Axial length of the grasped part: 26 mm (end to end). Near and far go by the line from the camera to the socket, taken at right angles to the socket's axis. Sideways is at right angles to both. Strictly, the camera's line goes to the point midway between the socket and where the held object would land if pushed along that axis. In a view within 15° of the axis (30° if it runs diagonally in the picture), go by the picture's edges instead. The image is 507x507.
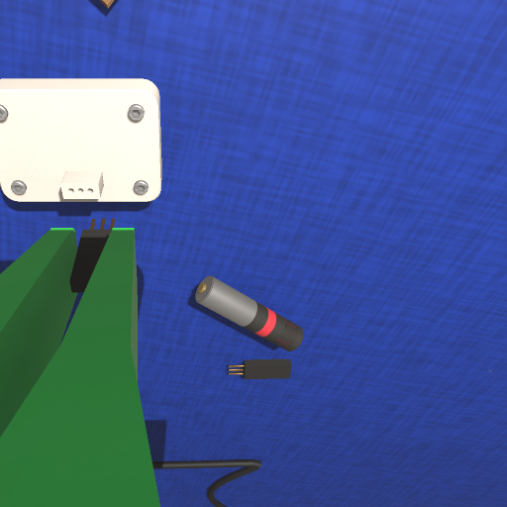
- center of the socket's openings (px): (80, 191)
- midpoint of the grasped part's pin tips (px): (103, 219)
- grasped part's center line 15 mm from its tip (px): (96, 255)
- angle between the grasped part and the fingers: 11°
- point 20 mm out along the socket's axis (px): (64, 235)
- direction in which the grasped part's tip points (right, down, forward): [-0.04, -0.60, 0.80]
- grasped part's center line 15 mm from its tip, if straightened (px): (94, 255)
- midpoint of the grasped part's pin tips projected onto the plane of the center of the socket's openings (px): (106, 209)
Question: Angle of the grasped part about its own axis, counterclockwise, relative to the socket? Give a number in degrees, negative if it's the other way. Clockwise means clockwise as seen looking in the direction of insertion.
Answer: 0
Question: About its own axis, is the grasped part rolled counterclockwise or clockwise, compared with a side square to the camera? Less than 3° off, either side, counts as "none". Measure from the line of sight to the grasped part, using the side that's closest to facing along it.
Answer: counterclockwise
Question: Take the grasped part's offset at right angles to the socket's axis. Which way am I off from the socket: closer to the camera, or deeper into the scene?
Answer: Deeper into the scene.
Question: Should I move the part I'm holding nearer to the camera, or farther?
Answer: I should move it nearer.
